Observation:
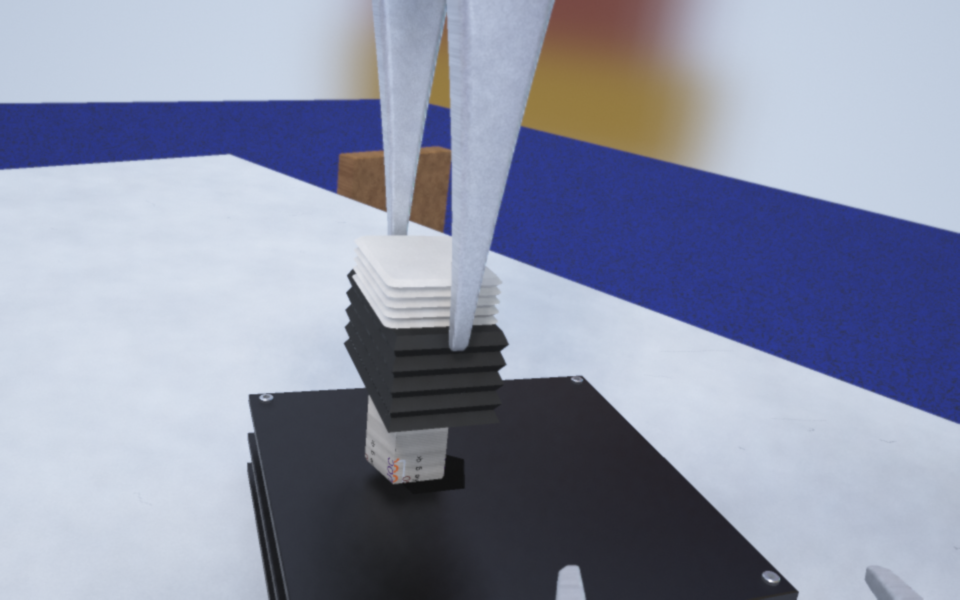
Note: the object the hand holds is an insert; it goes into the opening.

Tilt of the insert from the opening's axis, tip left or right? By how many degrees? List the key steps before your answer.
Tip at x=408, y=462
50 mm back along its center line: x=420, y=310
If it were straight, that would be at x=424, y=312
The difference has a component of 3.6 px left
At about 3.52 px/mm, that's 3.6 / 3.52 = 1.0 mm
Its rear end leans asin(1.0 / 50) = 1° that way, so its tip points right
Answer: right, 1°
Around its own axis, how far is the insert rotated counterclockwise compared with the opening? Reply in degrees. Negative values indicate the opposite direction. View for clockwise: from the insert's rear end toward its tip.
0
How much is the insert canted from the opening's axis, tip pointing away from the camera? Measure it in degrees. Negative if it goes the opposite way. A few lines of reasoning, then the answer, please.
If it were straight, the insert would be seen about 57° from end-on
It's seen about 59° from end-on
Its rear end leans 59 - 57 = 2° farther from the camera, so its tip points closer to the camera
Answer: -2
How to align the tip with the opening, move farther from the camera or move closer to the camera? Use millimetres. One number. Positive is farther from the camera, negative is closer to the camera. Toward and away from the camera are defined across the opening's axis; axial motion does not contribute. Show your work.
Tip at x=408, y=462, opening at x=428, y=470
Gap along the axis ≈ 3.6 mm
Pushed straight in, it lands at x=407, y=472
Its miss has a component of 4.5 px closer to the camera
Scale that way ≈ 1.8 px/mm
Offset = 4.5 / 1.8 = 2.5 mm
Answer: +2.5
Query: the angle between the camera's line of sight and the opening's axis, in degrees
57°
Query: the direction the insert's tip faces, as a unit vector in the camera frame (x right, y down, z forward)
[-0.10, 0.94, 0.34]
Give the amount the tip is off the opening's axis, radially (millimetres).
6.9 mm
